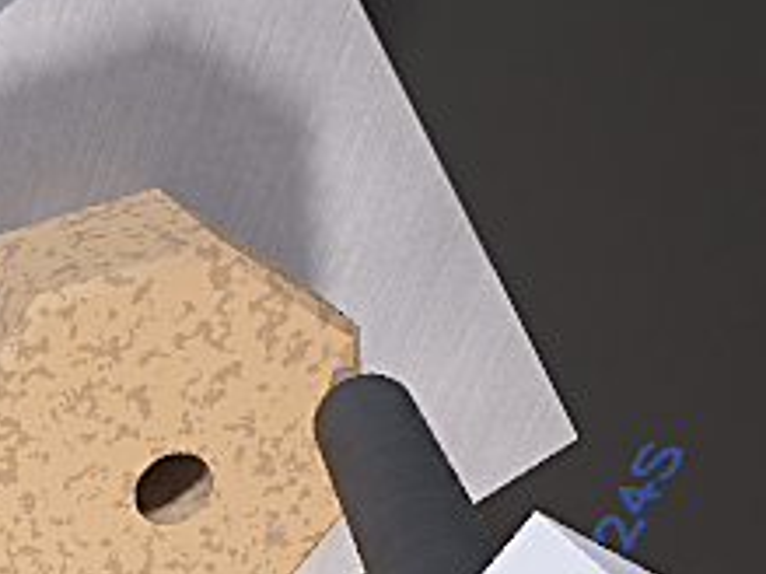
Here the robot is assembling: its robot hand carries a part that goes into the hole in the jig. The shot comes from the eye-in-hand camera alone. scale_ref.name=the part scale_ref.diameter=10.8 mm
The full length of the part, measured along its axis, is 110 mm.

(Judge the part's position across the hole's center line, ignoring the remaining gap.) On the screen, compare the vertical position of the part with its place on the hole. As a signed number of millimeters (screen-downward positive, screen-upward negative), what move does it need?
+26.1 mm
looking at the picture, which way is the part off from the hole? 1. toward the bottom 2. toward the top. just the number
2
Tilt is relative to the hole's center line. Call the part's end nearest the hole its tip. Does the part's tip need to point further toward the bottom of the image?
No
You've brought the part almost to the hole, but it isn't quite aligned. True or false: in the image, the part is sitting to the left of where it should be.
False
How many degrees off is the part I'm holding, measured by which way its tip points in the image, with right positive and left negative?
15°
